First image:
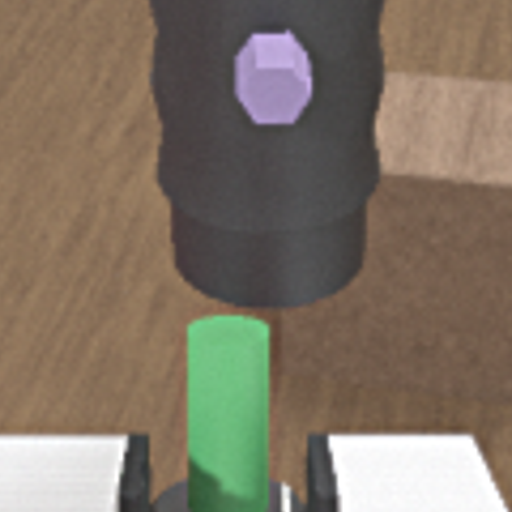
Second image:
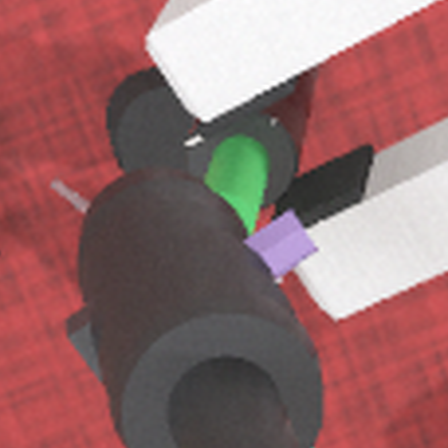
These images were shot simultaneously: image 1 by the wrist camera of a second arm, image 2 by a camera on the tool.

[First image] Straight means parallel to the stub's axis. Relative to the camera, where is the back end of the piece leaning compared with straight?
Toward the camera

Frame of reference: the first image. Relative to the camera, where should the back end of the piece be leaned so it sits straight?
Away from the camera

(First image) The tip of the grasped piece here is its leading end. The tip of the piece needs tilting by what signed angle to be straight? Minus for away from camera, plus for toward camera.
+18°

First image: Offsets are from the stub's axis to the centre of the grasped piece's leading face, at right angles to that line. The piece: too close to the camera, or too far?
Too far

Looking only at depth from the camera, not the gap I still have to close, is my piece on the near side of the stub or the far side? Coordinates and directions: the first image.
It's on the far side.

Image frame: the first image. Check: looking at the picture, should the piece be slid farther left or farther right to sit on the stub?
Farther left

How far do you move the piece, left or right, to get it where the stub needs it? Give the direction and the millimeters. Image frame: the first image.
4 mm left
